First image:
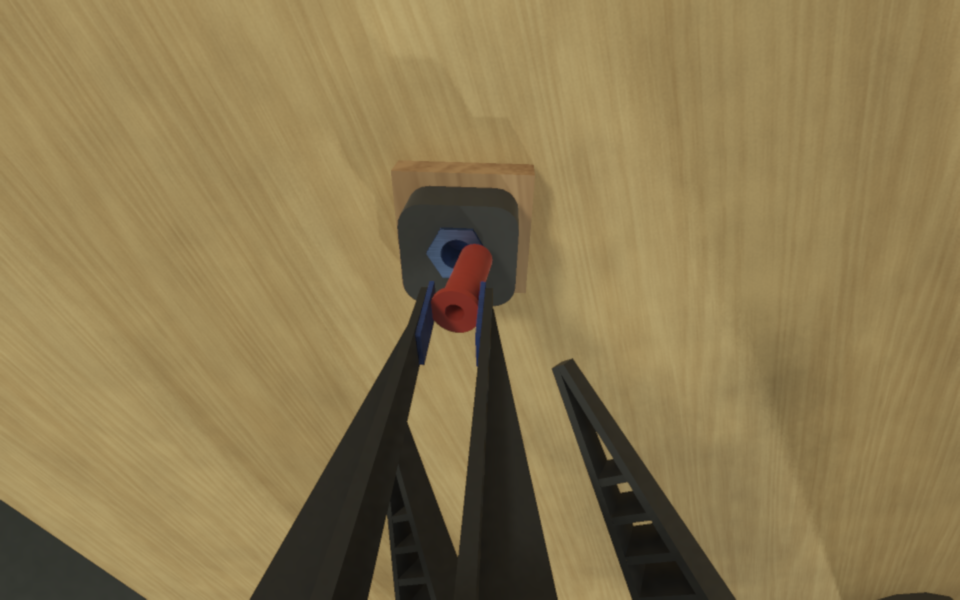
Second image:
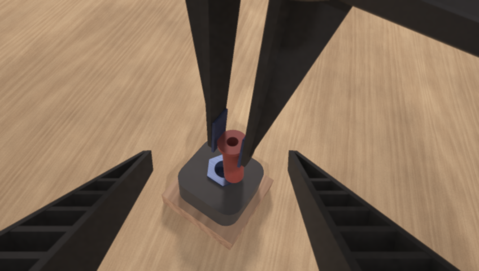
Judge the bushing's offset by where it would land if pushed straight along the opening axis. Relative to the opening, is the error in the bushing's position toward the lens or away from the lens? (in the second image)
Toward the lens
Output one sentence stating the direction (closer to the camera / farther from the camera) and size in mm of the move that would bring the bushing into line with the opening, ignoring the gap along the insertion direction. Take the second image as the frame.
Move it 3 mm farther from the camera.
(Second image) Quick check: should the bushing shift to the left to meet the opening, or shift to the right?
It should shift to the left.
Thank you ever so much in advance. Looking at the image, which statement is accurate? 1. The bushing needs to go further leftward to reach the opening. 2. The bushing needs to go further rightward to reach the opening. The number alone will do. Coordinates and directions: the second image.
1
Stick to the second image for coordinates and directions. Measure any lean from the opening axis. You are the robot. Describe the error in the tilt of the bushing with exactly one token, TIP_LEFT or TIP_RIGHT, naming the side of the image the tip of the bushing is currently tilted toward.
TIP_RIGHT
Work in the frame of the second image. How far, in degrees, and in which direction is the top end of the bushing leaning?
8° to the left
